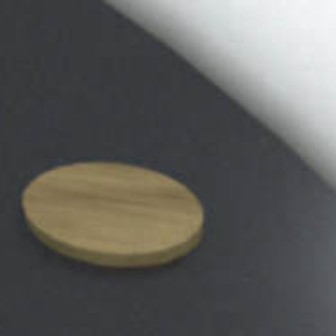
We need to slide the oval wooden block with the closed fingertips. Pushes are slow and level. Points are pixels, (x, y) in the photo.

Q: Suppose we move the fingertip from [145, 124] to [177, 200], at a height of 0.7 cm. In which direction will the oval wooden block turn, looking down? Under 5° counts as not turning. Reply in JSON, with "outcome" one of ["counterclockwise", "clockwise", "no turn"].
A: {"outcome": "clockwise"}
